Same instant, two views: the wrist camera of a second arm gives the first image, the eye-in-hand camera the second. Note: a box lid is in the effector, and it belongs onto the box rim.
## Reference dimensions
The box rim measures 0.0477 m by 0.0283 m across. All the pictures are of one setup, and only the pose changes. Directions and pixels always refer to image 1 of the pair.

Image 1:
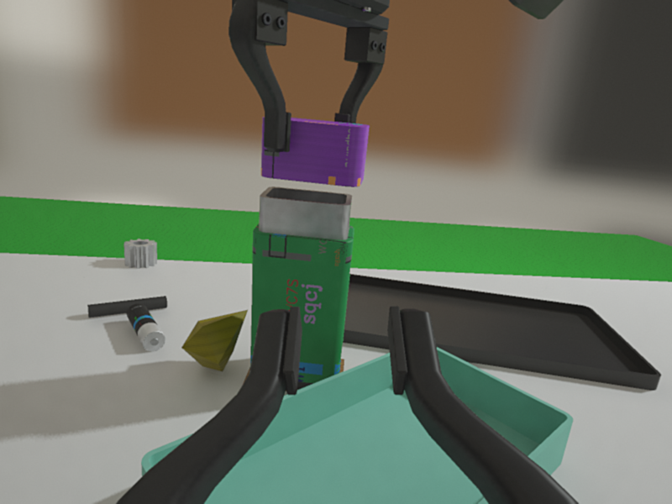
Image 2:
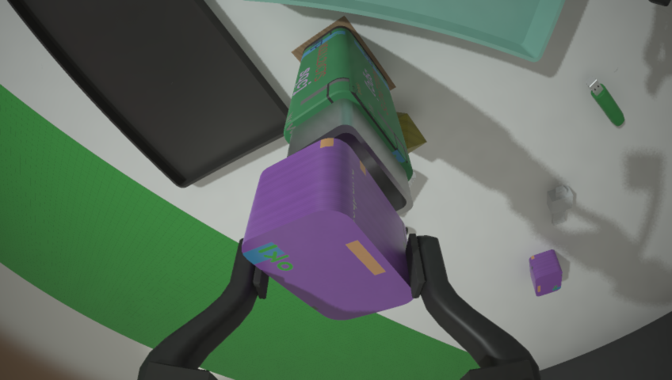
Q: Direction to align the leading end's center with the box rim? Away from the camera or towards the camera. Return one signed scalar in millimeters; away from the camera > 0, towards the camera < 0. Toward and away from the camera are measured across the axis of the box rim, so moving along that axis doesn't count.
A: -5.6
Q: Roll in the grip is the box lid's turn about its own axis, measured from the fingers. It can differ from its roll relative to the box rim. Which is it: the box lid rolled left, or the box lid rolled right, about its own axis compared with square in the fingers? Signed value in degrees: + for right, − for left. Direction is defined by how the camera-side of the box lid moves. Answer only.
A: 31
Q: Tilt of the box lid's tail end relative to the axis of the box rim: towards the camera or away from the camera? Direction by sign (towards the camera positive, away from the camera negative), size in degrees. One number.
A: -1
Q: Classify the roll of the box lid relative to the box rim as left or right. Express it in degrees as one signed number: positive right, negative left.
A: -4
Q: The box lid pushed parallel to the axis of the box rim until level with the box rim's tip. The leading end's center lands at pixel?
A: [312, 193]
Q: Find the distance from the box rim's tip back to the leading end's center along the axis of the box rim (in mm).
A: 8.8

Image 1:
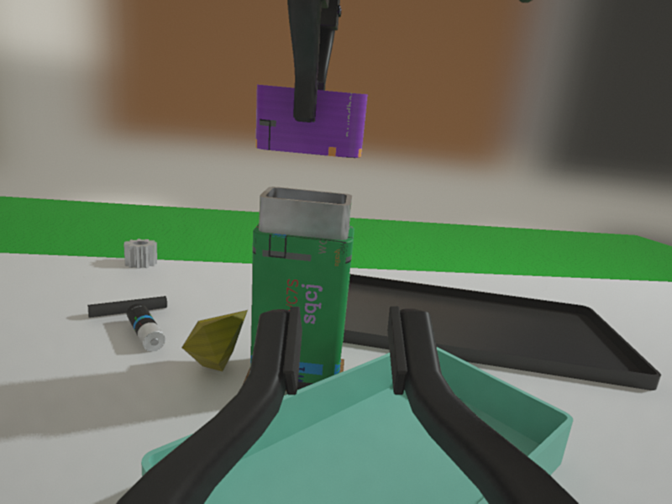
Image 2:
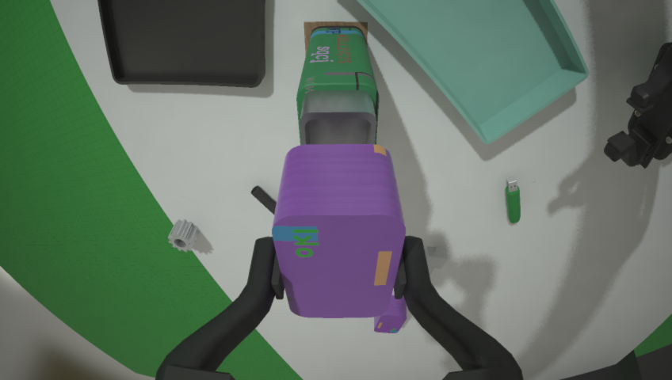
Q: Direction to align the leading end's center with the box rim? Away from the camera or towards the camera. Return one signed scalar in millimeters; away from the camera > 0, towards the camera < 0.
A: 0.0
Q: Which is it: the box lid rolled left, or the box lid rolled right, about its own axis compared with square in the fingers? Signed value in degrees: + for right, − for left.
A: 0
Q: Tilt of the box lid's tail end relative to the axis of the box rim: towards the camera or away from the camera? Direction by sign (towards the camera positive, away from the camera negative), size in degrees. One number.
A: 0
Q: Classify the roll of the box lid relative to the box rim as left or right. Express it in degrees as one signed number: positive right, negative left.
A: 0
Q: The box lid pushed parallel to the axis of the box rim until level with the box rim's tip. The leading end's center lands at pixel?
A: [307, 195]
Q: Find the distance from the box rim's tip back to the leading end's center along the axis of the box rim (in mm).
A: 24.2

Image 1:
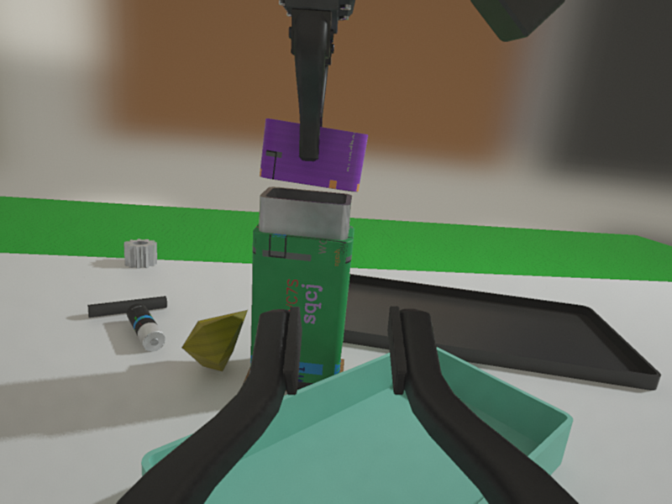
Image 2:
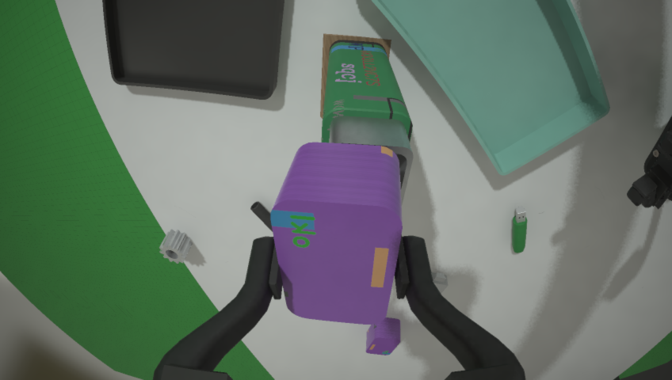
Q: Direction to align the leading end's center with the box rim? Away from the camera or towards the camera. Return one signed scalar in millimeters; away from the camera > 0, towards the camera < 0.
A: -7.0
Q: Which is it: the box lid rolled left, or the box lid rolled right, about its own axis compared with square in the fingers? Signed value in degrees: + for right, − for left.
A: 0
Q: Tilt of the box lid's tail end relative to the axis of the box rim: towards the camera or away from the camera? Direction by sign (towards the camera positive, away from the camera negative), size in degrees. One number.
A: -6
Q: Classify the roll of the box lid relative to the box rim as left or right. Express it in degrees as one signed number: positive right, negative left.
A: 4
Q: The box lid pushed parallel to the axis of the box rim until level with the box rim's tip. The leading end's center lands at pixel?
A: [309, 192]
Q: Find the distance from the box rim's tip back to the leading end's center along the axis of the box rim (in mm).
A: 5.8
